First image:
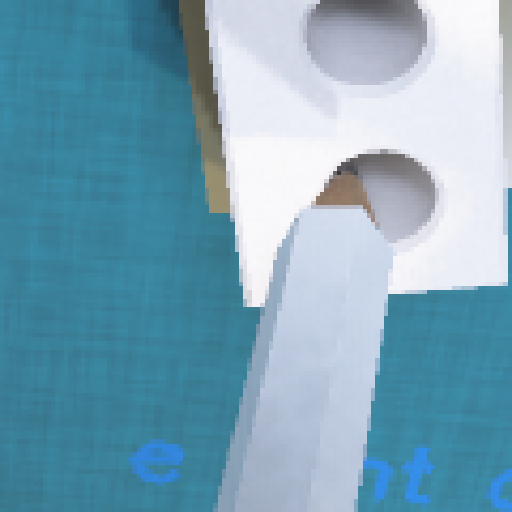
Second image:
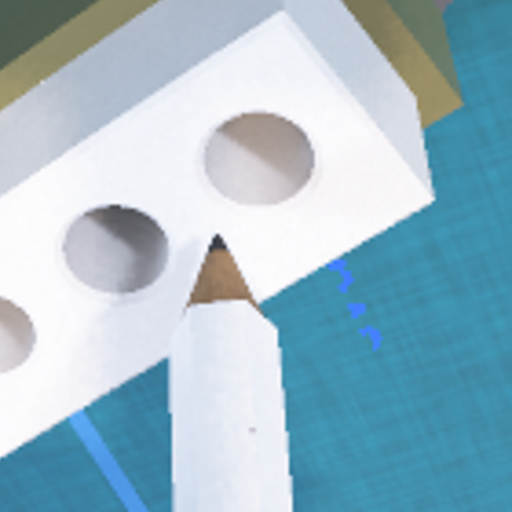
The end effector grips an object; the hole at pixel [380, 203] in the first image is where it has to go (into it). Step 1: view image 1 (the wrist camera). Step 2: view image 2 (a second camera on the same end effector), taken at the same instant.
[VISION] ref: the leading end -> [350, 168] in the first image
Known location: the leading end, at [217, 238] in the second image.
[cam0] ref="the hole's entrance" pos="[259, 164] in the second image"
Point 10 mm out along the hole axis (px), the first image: [387, 262]
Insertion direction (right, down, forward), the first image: [0.05, -0.64, 0.76]
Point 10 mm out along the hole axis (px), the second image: [260, 215]
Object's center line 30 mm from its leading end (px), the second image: [229, 455]
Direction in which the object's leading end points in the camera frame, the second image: [-0.03, -0.81, 0.59]
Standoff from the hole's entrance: 0.41 cm
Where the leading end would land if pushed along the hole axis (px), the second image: [217, 217]
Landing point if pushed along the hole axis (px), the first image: [347, 144]

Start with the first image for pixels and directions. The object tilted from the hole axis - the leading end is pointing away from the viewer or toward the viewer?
Away

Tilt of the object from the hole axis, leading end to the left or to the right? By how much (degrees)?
Right, 9 degrees

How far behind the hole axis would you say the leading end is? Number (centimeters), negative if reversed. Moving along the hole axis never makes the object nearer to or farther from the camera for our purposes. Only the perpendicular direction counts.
-0.75

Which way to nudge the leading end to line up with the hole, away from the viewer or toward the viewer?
Away

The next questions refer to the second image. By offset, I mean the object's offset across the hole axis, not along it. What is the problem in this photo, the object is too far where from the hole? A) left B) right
A

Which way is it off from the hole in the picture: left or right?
Left
